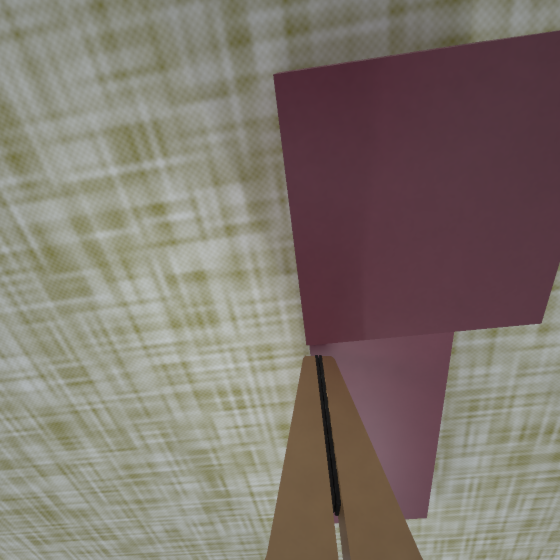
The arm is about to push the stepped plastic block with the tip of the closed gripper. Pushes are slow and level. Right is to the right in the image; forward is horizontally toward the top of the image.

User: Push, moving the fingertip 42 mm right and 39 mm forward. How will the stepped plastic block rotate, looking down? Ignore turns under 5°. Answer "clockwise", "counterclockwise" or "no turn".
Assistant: no turn

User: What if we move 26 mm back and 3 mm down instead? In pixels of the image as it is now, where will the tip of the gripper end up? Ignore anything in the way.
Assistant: (312, 417)

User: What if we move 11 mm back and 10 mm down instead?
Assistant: (313, 364)
